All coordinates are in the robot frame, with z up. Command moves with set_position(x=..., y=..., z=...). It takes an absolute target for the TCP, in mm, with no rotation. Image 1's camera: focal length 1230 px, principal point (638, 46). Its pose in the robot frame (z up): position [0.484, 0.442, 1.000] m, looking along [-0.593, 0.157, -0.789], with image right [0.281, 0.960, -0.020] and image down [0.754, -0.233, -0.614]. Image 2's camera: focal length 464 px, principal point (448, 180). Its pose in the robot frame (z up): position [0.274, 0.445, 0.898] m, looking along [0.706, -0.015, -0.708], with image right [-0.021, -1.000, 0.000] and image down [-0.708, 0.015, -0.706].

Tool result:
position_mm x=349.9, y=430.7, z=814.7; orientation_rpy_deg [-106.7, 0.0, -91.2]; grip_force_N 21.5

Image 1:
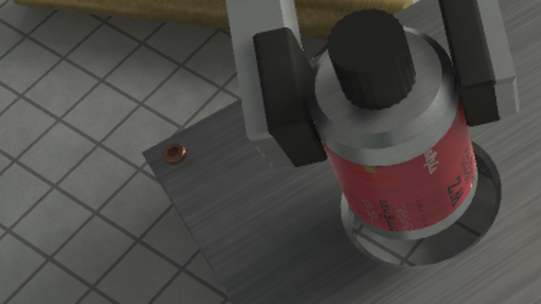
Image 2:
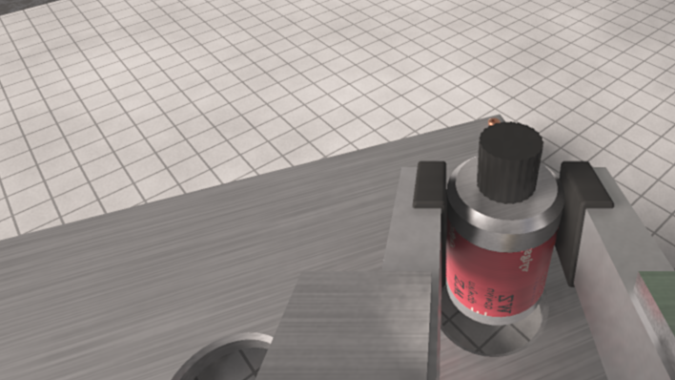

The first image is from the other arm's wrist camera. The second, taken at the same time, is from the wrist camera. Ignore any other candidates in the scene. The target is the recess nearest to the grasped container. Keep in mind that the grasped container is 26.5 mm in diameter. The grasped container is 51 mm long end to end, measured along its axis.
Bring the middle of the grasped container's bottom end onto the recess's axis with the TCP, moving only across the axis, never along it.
set_position(x=349.1, y=431.5, z=814.7)
